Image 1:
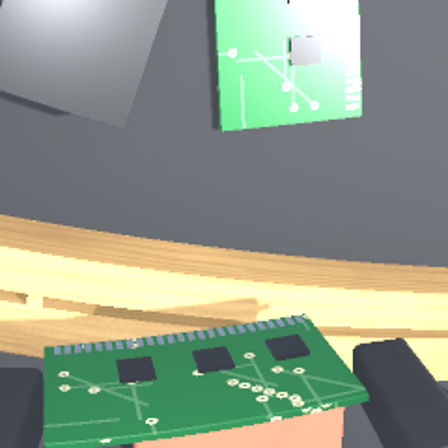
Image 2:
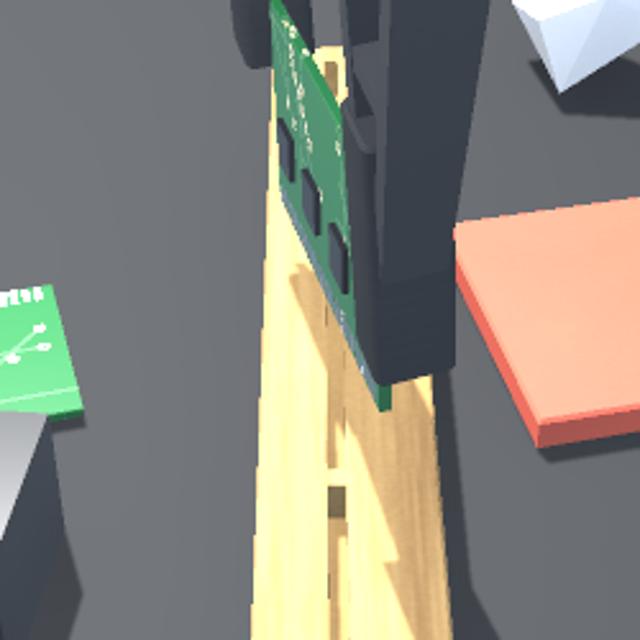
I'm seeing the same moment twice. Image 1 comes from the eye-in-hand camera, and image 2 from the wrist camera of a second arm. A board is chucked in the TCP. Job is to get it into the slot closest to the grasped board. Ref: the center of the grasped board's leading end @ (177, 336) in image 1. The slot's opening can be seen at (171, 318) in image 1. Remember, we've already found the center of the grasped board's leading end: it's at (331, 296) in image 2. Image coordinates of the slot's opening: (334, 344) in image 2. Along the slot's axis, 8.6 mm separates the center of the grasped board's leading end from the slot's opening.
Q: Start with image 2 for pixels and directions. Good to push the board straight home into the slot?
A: No. Twist the board 15 degrees clockwise, as seen from its rear end. Then push it straight in.
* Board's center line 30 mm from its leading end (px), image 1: (208, 416)
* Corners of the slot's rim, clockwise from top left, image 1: (43, 296), (292, 324), (289, 334), (41, 307)
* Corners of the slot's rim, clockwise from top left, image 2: (324, 238), (341, 238), (346, 468), (327, 469)
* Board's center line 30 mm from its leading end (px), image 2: (325, 113)
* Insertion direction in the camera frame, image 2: [0.00, 0.80, 0.60]
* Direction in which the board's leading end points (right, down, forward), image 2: [0.02, 0.80, 0.61]
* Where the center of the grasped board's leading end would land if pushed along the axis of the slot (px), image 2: (331, 344)
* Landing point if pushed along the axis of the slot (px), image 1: (171, 317)
